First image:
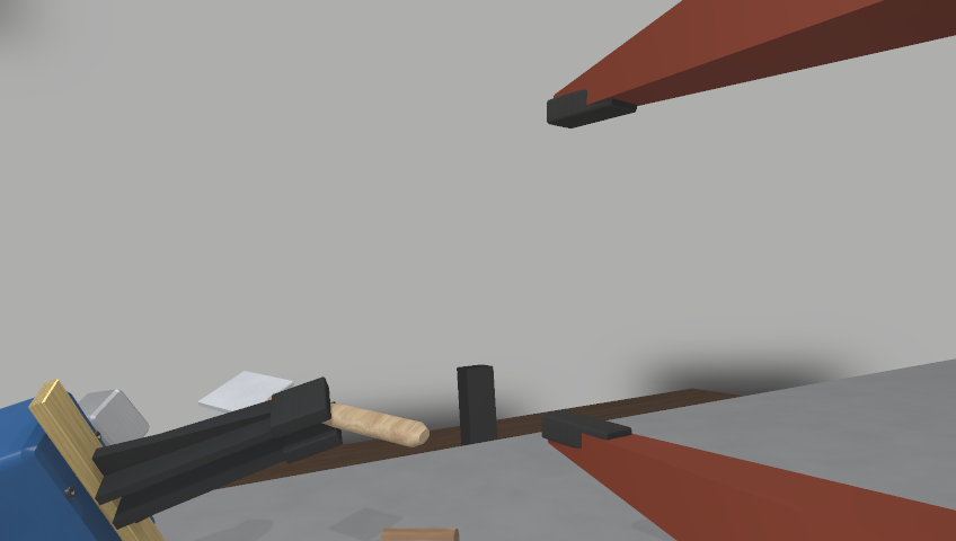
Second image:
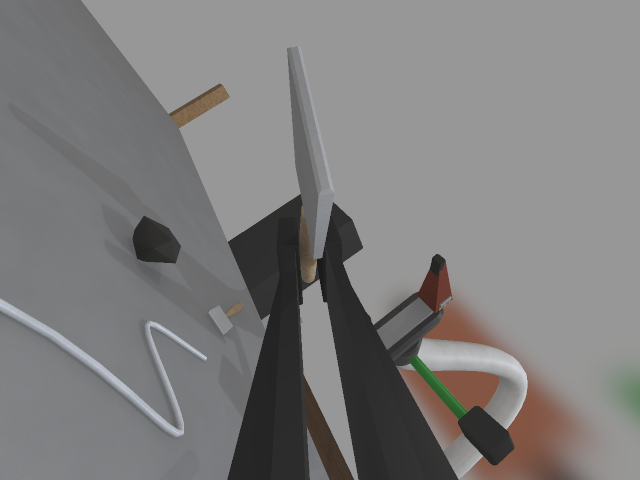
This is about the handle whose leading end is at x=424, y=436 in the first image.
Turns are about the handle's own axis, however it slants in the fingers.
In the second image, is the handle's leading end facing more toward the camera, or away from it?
Away
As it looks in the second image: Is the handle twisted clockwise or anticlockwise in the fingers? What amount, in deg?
6° anticlockwise
